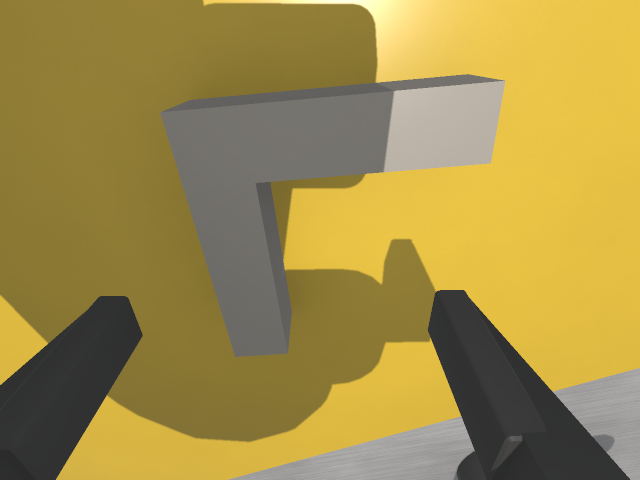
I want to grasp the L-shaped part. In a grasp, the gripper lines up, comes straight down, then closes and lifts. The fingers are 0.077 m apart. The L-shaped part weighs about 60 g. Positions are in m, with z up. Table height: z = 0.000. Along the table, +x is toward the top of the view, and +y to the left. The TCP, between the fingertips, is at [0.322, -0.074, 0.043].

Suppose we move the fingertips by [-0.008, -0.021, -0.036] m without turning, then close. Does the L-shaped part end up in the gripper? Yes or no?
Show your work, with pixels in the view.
Open fingertips: [246, 264] and [455, 260]
Their height above the table: 0.007 m
Way in: a finger hits the L-shaped part at [230, 273].
Answer: No
